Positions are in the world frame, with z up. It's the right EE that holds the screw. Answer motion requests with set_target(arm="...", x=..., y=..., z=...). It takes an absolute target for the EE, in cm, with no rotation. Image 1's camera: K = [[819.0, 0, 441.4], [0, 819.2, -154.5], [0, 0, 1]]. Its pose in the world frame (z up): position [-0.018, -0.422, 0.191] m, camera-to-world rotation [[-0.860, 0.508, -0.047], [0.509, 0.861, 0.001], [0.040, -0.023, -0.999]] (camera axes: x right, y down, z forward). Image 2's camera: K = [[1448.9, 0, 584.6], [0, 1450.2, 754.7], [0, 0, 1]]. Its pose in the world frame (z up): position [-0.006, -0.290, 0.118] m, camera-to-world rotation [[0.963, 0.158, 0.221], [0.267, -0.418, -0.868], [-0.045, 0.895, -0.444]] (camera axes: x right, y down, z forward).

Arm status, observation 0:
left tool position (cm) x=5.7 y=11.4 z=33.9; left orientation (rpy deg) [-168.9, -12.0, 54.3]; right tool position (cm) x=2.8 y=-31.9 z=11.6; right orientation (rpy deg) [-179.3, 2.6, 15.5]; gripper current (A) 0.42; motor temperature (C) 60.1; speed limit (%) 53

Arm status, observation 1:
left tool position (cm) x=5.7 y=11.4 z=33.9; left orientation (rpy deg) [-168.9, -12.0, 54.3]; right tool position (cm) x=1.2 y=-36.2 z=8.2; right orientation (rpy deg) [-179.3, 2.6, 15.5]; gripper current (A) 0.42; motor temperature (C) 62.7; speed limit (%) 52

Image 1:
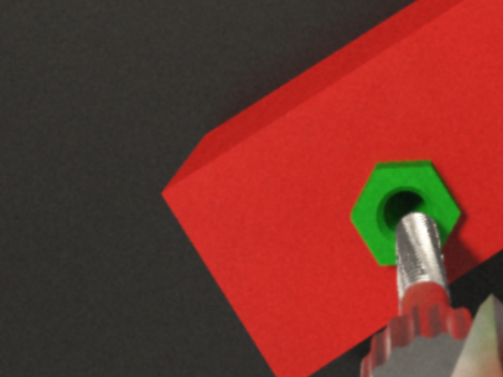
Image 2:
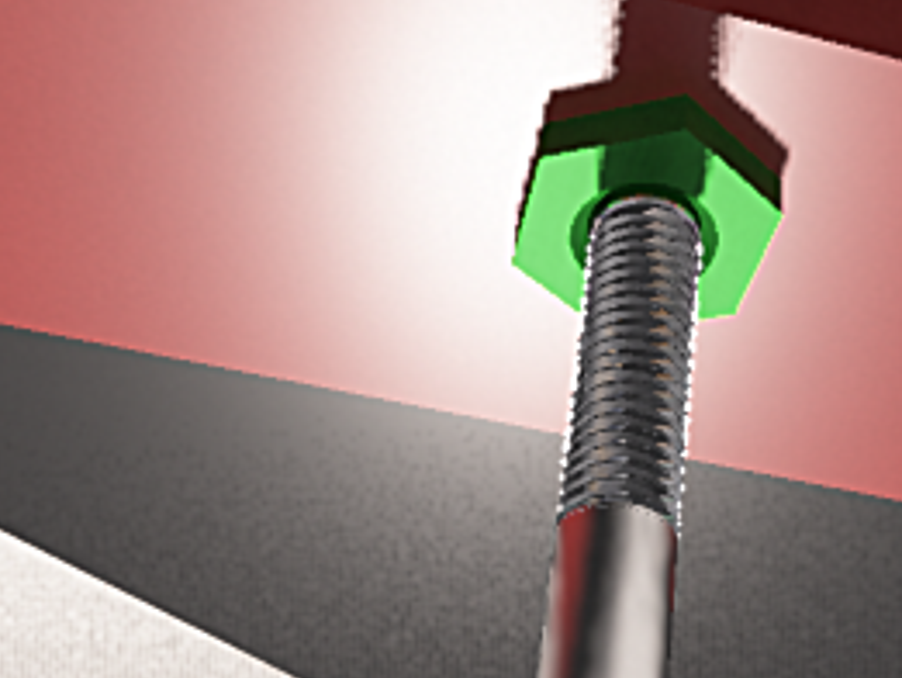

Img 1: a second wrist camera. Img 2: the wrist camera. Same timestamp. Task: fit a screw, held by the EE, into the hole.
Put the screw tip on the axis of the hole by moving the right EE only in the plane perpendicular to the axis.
set_target(arm="right", x=1.3, y=-36.5, z=8.2)

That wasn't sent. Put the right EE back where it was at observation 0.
set_target(arm="right", x=2.8, y=-31.9, z=11.6)

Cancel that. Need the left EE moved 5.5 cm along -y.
set_target(arm="left", x=5.7, y=5.9, z=33.9)
